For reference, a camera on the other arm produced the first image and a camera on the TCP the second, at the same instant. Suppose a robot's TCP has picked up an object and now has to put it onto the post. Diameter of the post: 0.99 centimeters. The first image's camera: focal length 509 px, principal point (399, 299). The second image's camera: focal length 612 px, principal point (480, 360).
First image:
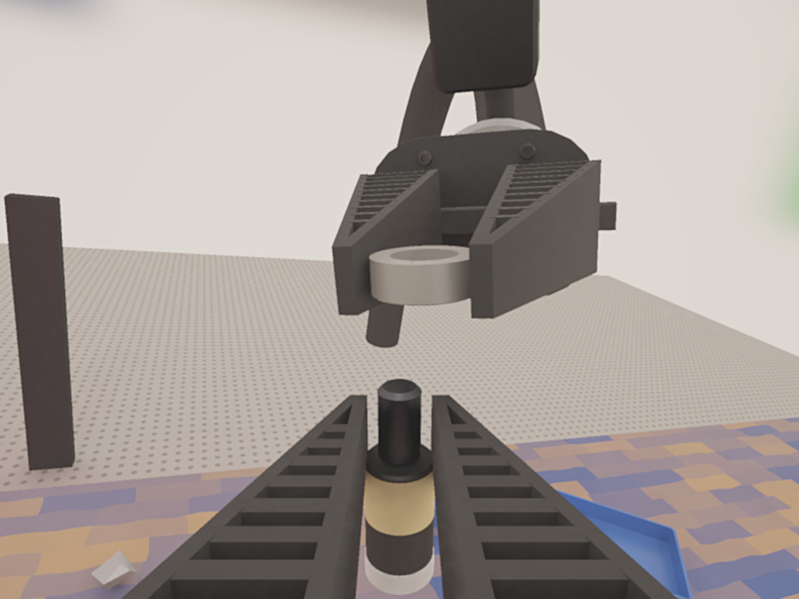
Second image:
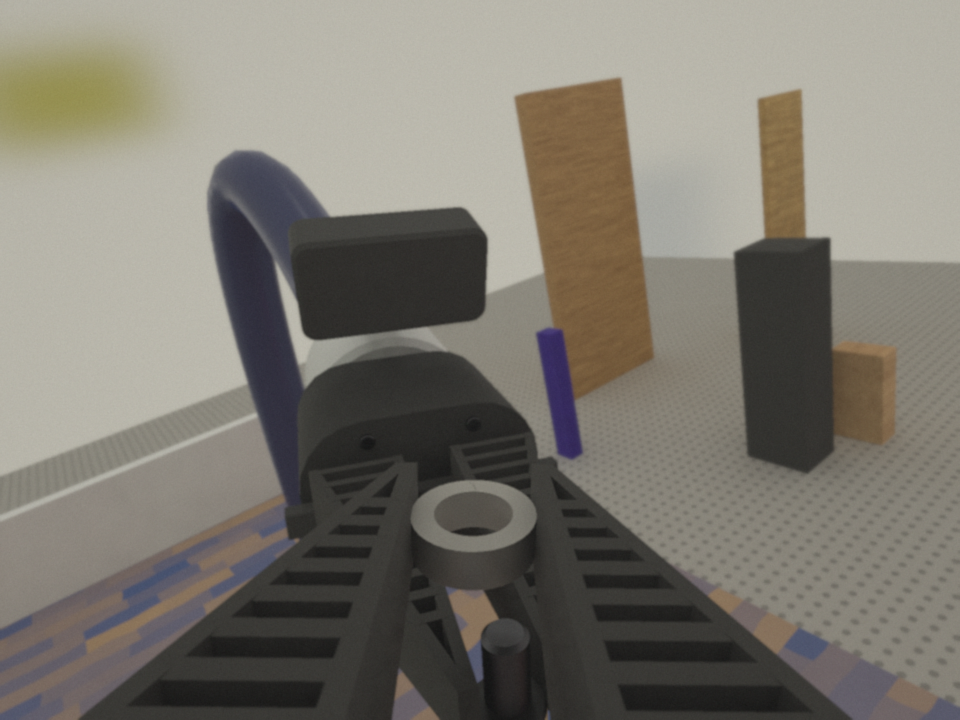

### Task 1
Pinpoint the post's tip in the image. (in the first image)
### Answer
(399, 385)
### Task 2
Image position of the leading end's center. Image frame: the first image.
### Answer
(425, 291)
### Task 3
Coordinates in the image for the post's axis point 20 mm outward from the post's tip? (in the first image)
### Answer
(399, 298)
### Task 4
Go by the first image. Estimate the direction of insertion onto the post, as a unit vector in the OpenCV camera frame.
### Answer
[0.00, 0.96, 0.27]
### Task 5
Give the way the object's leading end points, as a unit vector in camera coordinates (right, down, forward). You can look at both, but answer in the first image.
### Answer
[0.04, 0.97, 0.25]
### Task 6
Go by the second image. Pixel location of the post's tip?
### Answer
(504, 632)
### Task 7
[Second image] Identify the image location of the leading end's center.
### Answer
(473, 549)
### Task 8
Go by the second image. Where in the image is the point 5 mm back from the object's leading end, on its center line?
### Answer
(473, 526)
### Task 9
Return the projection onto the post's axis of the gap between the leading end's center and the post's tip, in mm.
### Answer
21 mm
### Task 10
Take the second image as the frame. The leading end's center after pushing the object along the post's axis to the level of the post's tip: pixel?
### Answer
(479, 641)
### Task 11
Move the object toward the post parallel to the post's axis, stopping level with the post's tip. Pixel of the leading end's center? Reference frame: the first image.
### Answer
(424, 384)
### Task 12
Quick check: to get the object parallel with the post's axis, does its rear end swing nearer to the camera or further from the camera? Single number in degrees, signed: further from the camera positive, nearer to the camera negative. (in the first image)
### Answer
-1
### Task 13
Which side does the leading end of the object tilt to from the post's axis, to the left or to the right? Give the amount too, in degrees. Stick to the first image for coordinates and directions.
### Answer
Right, 3 deg
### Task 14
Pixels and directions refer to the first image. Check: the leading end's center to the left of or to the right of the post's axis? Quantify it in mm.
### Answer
Right, 5 mm
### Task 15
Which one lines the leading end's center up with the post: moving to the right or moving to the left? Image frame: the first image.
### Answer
Left
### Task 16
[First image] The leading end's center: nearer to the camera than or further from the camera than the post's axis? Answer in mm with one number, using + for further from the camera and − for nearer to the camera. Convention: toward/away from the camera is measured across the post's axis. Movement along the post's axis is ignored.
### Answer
1
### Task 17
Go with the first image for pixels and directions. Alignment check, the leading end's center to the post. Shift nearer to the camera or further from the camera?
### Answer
Nearer
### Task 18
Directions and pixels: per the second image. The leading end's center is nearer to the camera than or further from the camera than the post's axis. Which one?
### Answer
Nearer
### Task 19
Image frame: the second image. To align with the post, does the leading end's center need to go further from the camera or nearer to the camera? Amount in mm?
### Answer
Further, 2 mm
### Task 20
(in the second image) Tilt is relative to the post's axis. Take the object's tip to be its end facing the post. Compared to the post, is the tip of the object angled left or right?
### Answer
Left.
